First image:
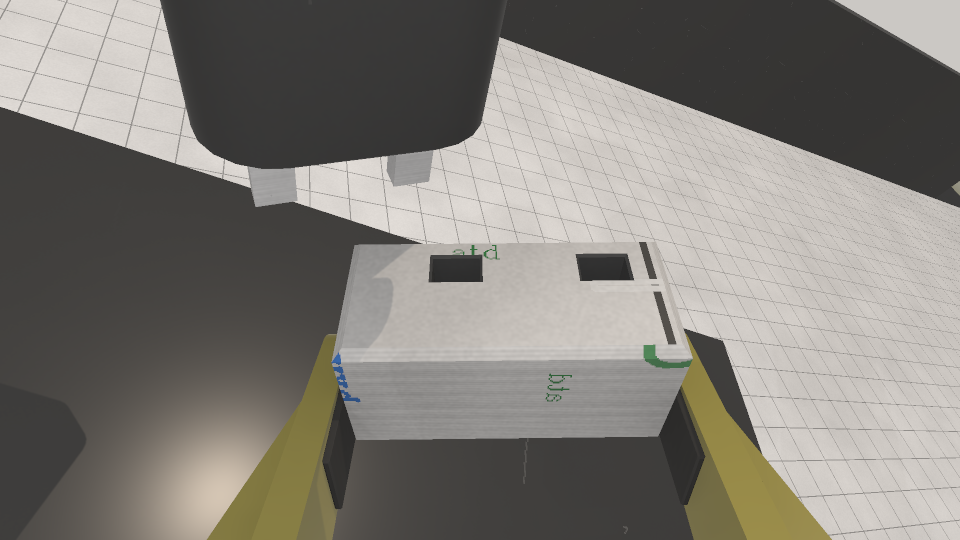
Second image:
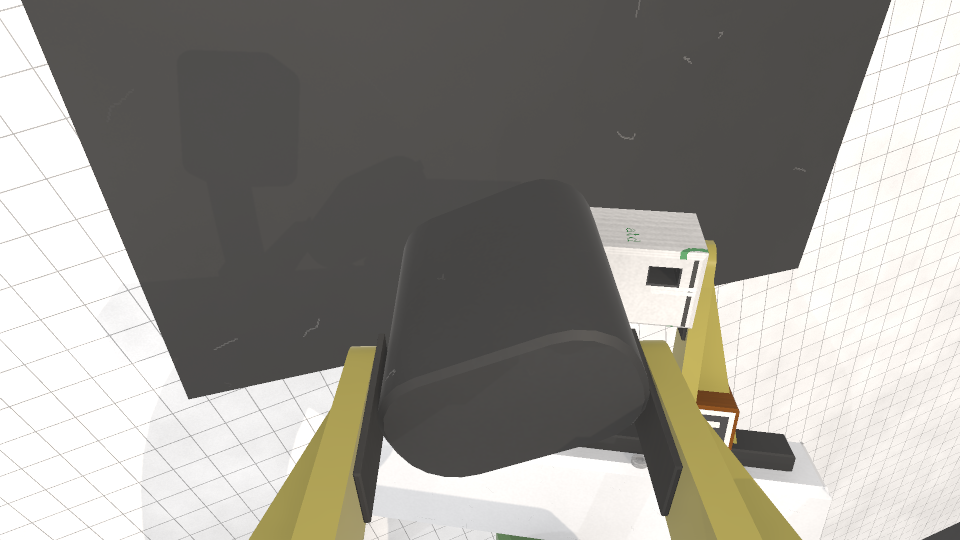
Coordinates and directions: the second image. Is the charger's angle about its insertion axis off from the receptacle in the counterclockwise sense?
Yes.
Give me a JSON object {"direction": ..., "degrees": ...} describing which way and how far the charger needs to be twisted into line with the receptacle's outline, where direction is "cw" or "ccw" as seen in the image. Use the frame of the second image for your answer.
{"direction": "cw", "degrees": 22.5}
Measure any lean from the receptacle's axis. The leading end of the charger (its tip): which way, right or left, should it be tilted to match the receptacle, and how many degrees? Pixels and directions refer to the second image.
Right, 10.1°
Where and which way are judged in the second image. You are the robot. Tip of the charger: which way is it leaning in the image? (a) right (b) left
b
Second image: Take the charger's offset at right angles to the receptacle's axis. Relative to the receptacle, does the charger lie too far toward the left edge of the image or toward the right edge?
It lies too far toward the left edge.
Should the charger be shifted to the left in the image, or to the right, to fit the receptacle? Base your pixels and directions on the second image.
It should be shifted to the right.
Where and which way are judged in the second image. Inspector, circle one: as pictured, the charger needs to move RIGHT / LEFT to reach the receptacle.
Right
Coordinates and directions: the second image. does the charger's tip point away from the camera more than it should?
no
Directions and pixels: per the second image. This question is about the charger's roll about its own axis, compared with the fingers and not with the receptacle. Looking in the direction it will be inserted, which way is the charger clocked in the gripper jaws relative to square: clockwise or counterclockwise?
Counterclockwise
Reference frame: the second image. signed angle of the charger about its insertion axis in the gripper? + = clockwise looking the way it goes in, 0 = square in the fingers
-22.5°
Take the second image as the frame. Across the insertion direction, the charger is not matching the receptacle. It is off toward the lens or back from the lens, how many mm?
Toward the lens, 15.8 mm.
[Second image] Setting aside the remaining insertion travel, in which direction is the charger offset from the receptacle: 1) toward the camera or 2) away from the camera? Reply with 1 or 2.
1
